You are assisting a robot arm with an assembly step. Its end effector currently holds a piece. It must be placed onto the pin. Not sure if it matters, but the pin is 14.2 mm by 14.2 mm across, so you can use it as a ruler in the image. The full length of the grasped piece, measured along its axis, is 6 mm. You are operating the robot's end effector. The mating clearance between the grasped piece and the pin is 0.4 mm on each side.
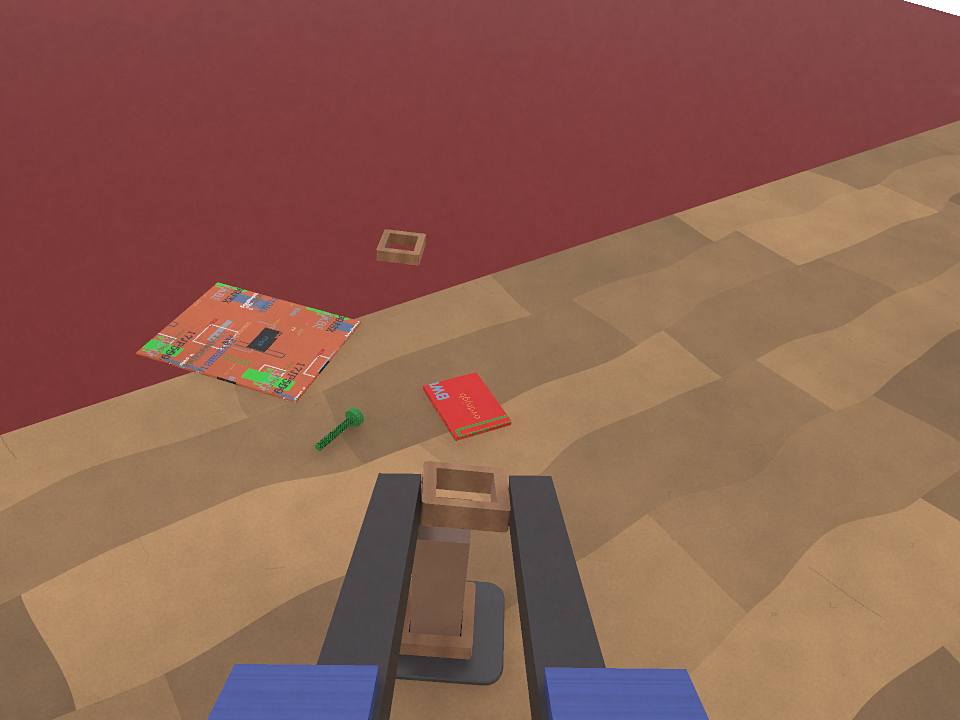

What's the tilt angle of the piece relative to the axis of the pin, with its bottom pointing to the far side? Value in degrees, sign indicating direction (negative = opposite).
-19
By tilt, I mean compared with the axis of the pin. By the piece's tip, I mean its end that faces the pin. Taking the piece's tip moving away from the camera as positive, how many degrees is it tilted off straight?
-19°
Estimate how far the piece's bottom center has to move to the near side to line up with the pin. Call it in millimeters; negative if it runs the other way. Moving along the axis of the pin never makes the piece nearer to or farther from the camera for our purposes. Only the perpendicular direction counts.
1
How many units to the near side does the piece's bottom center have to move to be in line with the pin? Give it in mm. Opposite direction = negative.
1
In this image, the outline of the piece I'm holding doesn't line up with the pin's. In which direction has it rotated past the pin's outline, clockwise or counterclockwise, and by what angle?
Counterclockwise, 3°.
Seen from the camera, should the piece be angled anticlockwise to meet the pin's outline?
No
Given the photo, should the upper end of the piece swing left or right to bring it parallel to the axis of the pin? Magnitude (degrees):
left, 3°
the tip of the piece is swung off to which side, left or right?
left
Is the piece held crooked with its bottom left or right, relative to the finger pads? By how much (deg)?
left, 6°
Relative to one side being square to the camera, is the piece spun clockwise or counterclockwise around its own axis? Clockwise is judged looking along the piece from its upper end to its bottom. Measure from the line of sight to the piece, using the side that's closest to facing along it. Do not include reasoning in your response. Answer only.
counterclockwise
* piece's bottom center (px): [462, 506]
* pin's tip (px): [443, 518]
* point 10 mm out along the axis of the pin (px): [445, 492]
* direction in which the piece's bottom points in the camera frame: [-0.13, 0.93, 0.33]
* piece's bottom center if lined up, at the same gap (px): [444, 508]
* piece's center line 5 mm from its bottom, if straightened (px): [464, 493]
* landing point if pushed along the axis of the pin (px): [461, 516]
